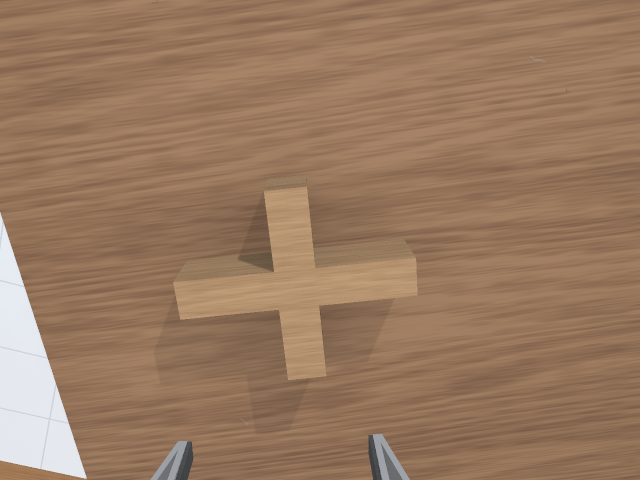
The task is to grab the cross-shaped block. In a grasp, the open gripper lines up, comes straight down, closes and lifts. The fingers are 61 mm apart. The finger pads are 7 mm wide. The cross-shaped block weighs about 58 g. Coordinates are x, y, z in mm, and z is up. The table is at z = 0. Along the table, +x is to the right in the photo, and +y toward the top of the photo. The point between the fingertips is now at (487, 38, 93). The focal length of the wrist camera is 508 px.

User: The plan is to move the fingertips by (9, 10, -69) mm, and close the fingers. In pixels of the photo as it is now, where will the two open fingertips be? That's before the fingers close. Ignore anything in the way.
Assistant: (240, 330) and (369, 327)

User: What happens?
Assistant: It's held firmly, and lifts cleanly.
